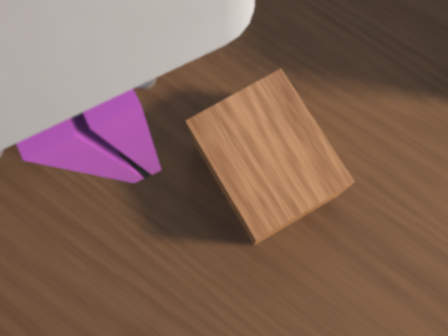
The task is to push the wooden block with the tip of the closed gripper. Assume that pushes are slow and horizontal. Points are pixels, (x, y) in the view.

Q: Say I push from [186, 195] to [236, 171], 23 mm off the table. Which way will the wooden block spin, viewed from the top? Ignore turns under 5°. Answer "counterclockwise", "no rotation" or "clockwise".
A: no rotation
